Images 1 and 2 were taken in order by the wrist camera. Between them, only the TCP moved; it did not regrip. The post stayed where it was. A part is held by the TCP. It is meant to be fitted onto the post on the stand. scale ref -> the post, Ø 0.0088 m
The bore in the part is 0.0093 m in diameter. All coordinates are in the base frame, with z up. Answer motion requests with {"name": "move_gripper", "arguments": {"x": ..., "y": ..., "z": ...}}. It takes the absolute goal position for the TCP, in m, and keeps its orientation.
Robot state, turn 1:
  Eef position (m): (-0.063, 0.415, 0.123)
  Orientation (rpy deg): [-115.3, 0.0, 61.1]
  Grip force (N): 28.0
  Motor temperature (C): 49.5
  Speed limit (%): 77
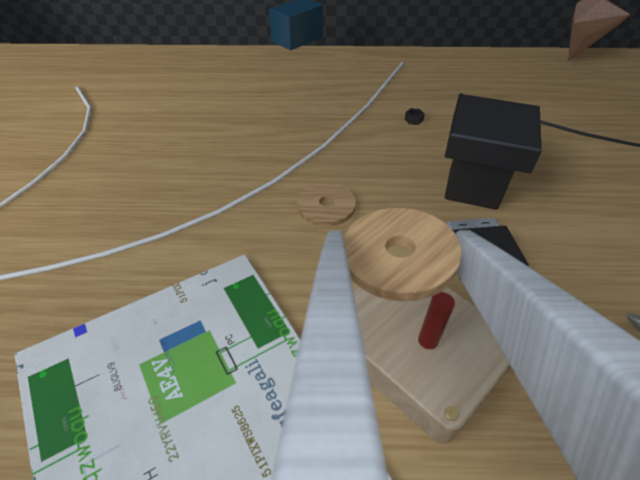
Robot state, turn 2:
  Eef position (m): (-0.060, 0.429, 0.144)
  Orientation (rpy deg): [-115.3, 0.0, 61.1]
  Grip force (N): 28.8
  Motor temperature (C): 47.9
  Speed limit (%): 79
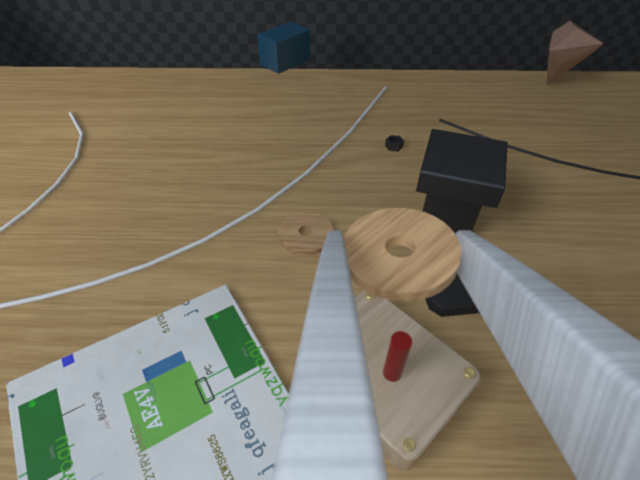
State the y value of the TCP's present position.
0.429

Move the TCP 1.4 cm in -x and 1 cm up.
{"name": "move_gripper", "arguments": {"x": -0.074, "y": 0.429, "z": 0.154}}

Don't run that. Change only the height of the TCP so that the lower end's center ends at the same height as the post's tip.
{"name": "move_gripper", "arguments": {"x": -0.060, "y": 0.429, "z": 0.091}}
